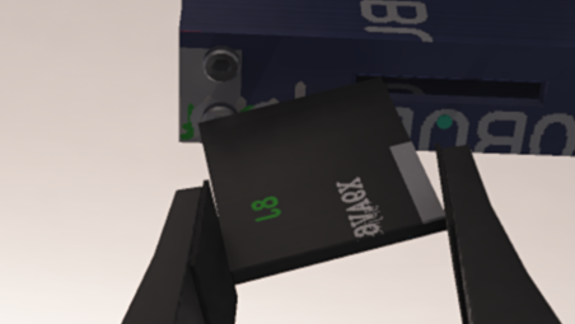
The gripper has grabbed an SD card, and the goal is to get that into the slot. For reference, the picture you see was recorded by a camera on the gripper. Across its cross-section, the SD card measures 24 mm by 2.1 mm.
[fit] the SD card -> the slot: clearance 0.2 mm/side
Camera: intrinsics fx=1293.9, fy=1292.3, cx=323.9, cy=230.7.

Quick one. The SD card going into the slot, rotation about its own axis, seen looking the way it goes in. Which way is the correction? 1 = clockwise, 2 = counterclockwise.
1
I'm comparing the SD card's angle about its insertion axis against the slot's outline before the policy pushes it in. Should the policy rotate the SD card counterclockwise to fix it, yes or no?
No.
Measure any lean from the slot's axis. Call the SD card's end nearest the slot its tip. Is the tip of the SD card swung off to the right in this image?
No.
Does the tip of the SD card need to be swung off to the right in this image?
Yes.
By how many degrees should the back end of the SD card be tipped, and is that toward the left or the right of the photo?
9°, toward the left.
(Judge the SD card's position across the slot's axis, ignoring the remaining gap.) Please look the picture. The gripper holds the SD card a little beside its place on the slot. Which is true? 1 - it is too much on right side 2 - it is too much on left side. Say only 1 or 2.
2
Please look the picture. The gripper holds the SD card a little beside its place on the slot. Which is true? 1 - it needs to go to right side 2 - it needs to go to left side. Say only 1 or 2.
1
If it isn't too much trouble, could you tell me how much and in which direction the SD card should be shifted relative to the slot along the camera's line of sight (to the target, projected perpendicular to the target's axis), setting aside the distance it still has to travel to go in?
2.9 mm away from the camera
